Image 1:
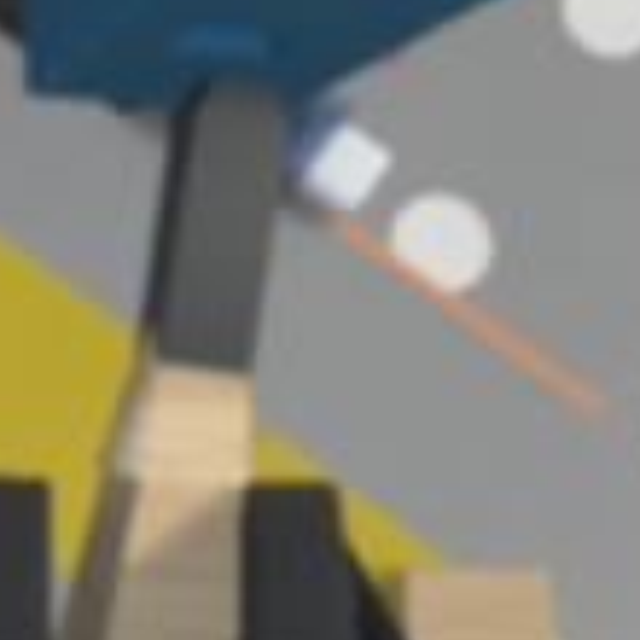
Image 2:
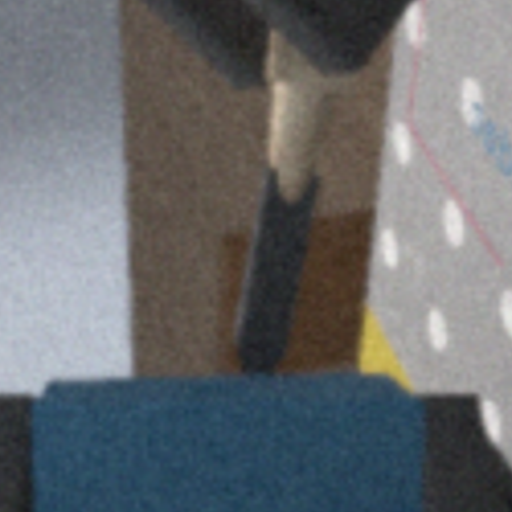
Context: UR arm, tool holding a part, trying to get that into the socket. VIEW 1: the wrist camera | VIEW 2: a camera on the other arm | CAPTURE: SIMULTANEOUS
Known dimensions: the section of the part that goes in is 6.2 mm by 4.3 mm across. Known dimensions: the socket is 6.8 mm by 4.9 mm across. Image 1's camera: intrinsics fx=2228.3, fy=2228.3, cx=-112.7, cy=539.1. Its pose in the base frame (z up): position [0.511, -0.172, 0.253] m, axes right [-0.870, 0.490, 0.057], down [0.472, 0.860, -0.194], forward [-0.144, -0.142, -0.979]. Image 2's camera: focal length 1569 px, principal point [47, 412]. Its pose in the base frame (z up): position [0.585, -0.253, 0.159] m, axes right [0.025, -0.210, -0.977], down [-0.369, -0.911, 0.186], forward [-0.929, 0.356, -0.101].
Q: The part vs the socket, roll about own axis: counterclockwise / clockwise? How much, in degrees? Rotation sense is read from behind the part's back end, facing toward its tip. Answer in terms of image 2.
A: 1° clockwise
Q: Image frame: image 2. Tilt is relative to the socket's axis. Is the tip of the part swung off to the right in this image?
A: No.
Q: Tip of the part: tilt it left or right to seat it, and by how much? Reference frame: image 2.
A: Right by 11°
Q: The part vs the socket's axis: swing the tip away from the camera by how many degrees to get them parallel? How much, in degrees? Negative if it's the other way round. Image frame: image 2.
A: -4
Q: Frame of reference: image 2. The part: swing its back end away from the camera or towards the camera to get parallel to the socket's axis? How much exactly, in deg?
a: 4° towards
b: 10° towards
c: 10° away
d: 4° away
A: d
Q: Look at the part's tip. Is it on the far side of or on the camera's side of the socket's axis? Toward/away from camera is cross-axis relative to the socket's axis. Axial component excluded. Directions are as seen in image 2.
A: far side
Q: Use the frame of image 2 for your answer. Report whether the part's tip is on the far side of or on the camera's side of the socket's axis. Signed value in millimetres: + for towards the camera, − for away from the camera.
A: -2
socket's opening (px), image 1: [231, 44]
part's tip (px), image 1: [236, 84]
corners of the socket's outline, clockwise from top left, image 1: [162, 49], [193, 27], [302, 38], [267, 59]
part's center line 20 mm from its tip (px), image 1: [185, 408]
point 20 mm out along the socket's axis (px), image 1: [225, 378]
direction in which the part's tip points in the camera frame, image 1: [0.14, -0.98, -0.11]
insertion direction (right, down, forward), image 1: [0.03, -1.00, 0.05]
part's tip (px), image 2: [255, 369]
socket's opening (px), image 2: [219, 390]
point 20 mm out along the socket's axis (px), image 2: [216, 154]
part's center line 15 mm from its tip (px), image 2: [287, 198]
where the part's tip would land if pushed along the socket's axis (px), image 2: [255, 386]
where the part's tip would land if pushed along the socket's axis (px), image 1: [237, 60]
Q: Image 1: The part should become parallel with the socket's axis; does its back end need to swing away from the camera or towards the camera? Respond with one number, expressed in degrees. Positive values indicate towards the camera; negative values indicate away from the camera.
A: 8
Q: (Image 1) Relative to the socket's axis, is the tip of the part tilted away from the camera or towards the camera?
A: towards
